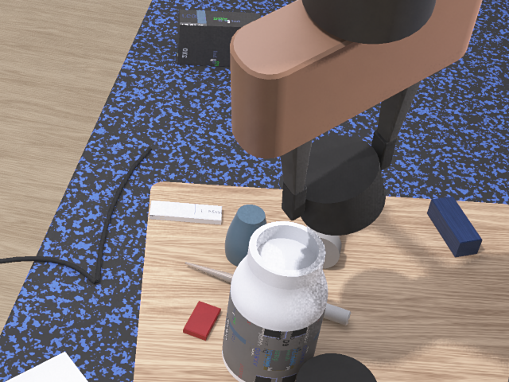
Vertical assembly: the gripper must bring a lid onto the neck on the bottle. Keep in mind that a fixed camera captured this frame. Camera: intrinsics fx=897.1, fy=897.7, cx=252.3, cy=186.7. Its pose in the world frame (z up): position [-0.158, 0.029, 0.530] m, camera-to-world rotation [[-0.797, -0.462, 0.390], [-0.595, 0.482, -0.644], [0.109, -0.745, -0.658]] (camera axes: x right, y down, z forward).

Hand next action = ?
Swing the lid's rear end 18° right and 10° to the far side, pivoting on its lower end. Shift the lid 26.9 mm left and 18.5 mm to the near side. Then slide it straight on.
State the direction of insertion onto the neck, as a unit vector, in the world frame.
[0.00, 0.00, -1.00]
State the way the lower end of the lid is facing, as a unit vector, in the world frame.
[-0.21, -0.28, -0.94]
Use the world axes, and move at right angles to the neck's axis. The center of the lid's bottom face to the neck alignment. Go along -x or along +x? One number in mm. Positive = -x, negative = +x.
-16.3
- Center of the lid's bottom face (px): [341, 201]
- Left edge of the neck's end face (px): [251, 239]
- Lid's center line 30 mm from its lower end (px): [333, 168]
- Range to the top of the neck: 56.6 cm
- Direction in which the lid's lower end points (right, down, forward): [0.23, 0.66, 0.72]
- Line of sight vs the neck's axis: 45°
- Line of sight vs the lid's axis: 42°
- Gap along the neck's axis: 30.6 mm
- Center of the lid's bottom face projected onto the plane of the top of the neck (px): [333, 236]
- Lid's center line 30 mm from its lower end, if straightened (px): [350, 164]
